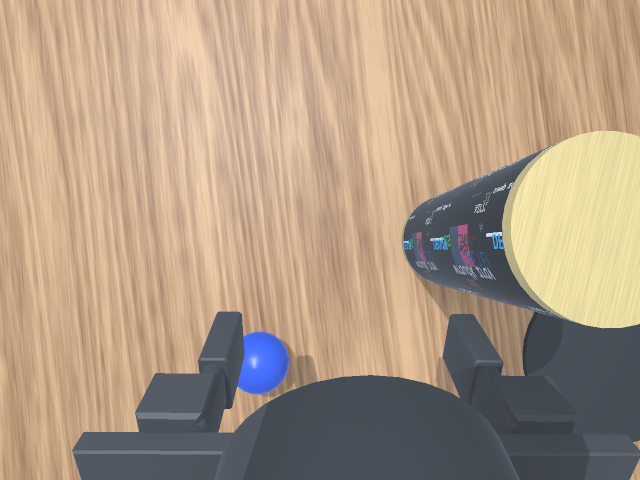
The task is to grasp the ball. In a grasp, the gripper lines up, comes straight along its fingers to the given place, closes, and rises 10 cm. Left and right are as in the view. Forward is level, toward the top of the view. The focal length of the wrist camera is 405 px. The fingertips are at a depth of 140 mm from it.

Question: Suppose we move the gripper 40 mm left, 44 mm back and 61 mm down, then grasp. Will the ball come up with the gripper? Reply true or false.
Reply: false

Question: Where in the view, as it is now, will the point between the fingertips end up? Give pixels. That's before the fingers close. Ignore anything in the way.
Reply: [254, 400]
